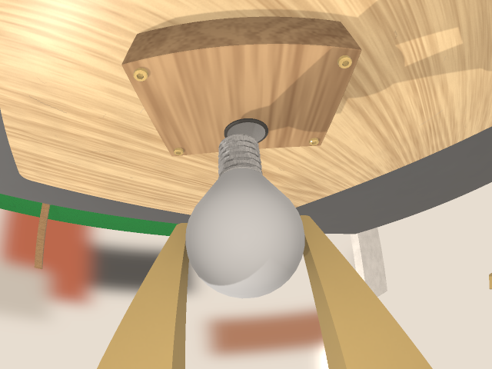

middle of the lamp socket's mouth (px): (246, 134)
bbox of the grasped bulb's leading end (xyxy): [219, 134, 256, 158]
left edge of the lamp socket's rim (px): (227, 135)
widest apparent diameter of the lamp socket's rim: 38 px
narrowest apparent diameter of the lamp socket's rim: 22 px
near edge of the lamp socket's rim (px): (245, 122)
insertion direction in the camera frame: [-0.07, -0.92, 0.39]
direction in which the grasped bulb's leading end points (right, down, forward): [-0.07, -0.85, 0.52]
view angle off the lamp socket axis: 54°
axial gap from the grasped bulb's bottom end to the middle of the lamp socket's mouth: 10 mm
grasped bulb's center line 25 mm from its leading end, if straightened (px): (242, 204)
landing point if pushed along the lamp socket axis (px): (237, 127)

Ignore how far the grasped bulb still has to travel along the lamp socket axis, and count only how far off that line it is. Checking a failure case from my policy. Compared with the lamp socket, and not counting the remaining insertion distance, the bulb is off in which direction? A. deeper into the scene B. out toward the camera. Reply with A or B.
B

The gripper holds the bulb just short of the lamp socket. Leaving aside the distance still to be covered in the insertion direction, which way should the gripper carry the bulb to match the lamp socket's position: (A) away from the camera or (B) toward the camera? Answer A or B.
A

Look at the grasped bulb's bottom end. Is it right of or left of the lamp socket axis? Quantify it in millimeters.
4 mm left

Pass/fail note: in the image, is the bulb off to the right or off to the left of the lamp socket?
Off to the left

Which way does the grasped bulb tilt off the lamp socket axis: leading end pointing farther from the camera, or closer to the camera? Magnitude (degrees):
8° farther

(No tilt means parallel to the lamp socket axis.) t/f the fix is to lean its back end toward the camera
false
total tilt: 8°
